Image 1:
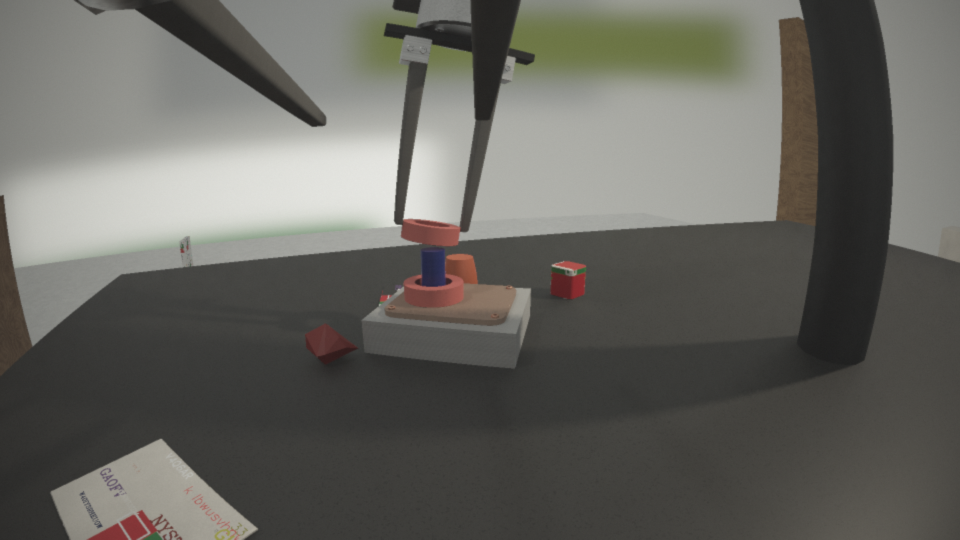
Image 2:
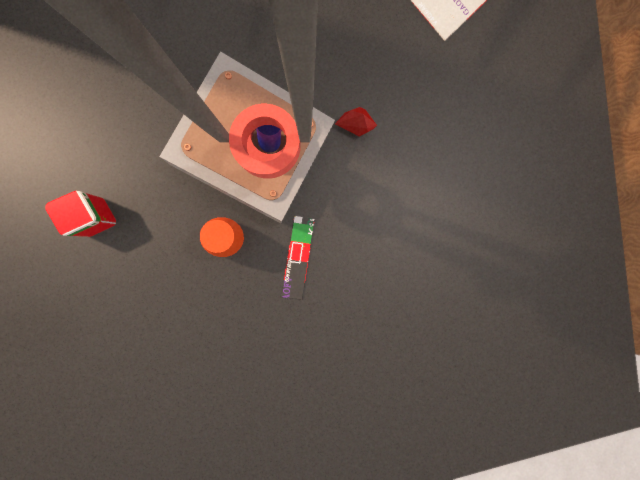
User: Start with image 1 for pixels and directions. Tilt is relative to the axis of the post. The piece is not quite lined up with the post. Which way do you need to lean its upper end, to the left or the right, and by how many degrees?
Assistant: To the left, 9°
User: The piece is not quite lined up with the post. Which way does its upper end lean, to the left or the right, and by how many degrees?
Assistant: To the right, 9°
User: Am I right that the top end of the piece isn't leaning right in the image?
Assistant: No
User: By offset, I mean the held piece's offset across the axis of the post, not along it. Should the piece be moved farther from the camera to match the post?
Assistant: No
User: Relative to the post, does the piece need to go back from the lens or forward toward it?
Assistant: Forward toward the lens, 14.8 mm.
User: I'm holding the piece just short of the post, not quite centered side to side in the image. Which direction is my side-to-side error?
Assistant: Leftward.
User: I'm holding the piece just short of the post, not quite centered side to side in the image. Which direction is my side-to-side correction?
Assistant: Rightward.
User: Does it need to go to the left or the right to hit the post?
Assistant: right
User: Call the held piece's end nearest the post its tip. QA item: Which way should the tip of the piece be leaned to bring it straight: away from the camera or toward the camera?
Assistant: The tip should be leaned 2° away from the camera.
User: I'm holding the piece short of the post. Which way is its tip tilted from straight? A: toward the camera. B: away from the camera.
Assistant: A
